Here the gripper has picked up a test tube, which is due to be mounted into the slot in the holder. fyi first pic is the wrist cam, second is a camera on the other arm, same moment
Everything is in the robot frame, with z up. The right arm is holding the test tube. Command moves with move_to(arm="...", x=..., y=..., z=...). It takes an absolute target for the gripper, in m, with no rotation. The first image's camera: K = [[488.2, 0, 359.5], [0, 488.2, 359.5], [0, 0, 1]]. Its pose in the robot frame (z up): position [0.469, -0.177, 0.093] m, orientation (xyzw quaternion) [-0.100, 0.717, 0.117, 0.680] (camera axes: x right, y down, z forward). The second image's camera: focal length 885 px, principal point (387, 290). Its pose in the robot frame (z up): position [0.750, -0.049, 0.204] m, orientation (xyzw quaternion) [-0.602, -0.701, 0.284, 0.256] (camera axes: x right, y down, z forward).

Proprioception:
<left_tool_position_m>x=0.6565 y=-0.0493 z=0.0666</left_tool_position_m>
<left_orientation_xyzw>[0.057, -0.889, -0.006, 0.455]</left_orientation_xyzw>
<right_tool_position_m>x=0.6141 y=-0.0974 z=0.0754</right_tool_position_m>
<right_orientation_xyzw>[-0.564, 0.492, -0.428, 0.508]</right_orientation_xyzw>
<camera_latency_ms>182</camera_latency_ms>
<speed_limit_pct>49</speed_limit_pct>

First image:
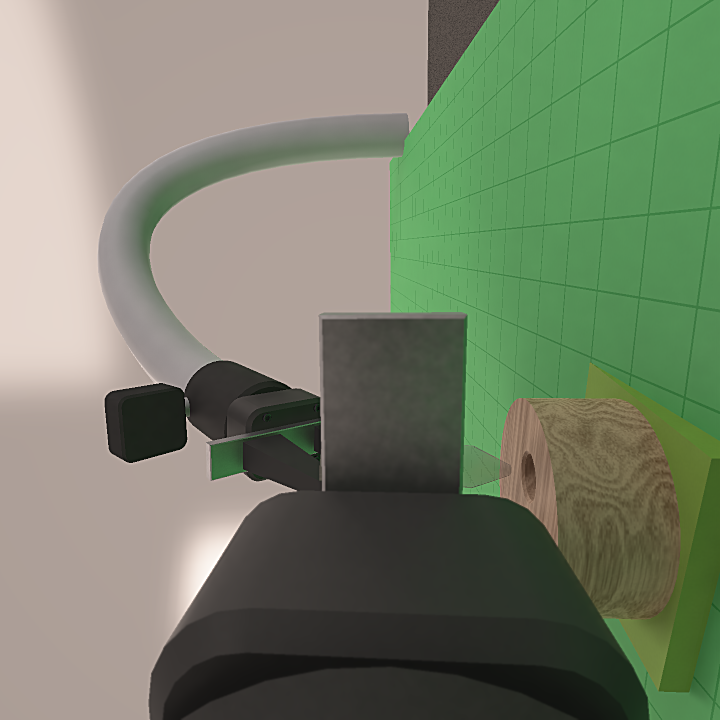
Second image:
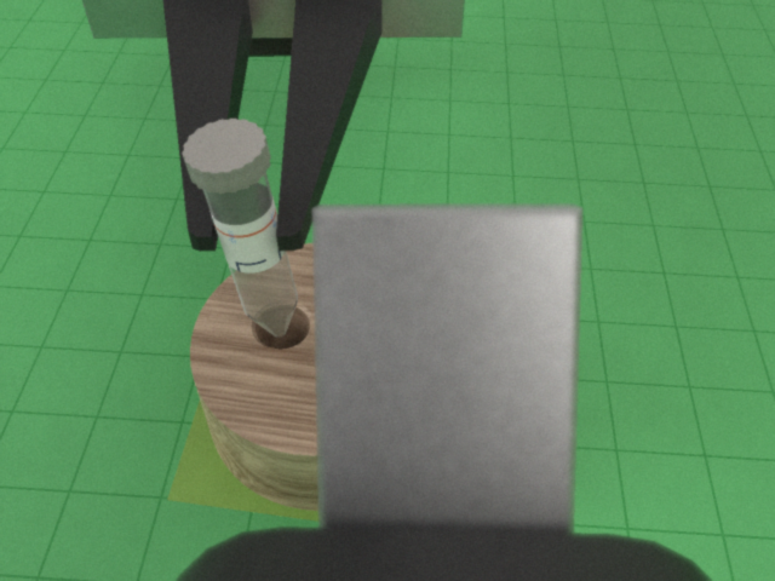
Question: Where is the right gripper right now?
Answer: x=0.6141 y=-0.0974 z=0.0754

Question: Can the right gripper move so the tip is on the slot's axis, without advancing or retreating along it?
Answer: move_to(arm="right", x=0.6087, y=-0.0983, z=0.0760)
